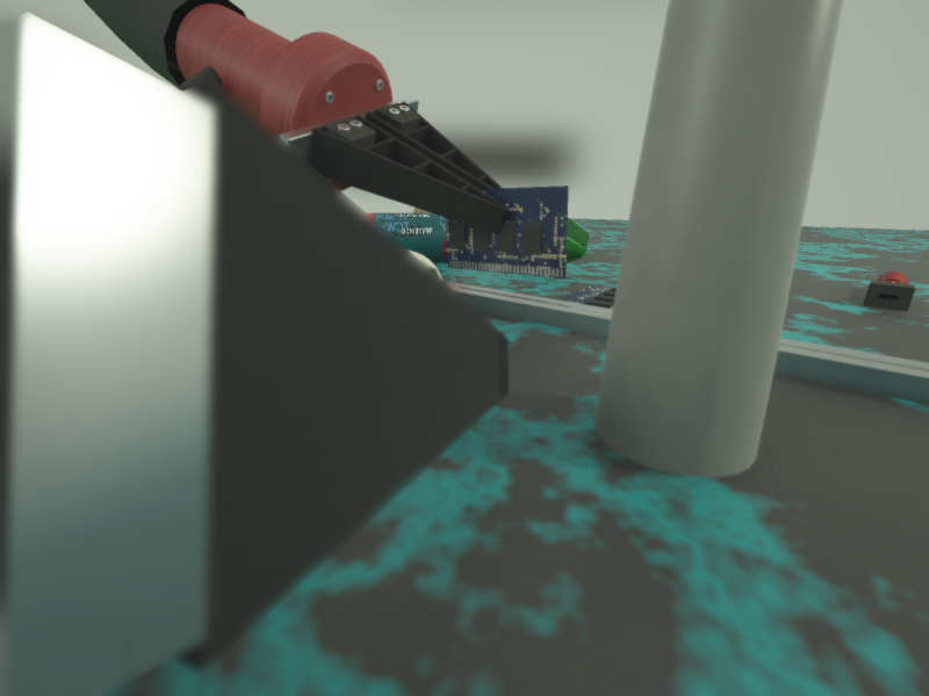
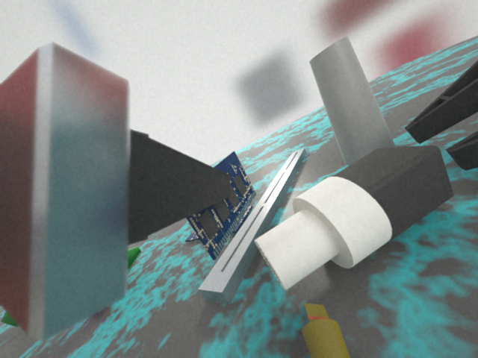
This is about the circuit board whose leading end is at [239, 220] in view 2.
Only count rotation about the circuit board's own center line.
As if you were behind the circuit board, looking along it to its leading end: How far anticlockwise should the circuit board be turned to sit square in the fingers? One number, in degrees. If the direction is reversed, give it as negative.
1
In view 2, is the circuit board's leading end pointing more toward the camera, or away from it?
away
